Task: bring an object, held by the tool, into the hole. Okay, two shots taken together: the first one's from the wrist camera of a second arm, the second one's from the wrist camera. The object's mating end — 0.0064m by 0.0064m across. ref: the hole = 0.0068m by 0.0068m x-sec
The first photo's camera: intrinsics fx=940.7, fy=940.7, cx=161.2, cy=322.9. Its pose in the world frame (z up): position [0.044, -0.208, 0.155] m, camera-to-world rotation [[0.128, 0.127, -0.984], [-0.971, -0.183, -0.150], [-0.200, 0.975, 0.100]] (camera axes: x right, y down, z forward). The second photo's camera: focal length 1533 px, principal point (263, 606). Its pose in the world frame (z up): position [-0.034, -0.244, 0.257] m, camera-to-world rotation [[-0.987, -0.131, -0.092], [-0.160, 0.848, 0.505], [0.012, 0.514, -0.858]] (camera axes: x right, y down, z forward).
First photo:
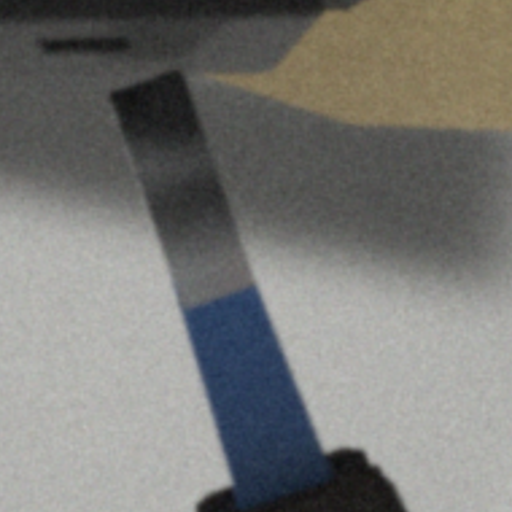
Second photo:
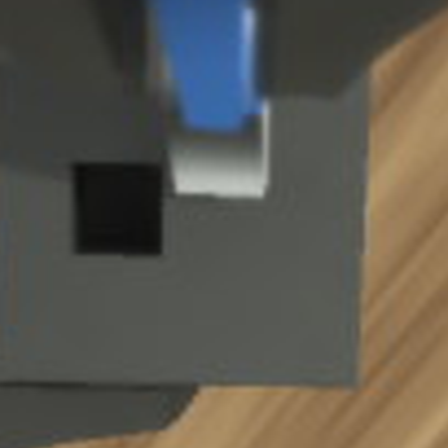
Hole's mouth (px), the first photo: (84, 45)
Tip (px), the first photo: (144, 87)
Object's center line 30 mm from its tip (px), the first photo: (259, 416)
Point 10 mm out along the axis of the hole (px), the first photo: (88, 178)
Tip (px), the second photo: (223, 152)
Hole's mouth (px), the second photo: (117, 209)
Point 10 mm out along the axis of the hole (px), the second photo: (110, 219)
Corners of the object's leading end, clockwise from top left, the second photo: (181, 106), (268, 111), (264, 198), (177, 193)
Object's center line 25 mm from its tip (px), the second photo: (211, 22)
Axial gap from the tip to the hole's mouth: 2.3 mm
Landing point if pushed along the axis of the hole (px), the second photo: (222, 151)
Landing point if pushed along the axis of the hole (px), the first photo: (143, 59)
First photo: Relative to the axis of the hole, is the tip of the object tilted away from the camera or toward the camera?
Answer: Away
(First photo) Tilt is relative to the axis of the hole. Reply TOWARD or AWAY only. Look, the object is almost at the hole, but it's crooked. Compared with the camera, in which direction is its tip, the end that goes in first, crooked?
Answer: AWAY
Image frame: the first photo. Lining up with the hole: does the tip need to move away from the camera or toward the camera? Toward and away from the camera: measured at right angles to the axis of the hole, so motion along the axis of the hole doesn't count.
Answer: Toward
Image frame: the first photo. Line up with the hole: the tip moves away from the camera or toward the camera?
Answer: Toward
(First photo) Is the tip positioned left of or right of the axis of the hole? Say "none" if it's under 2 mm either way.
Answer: Right
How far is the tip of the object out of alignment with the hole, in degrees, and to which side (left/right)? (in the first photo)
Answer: 18 degrees, left
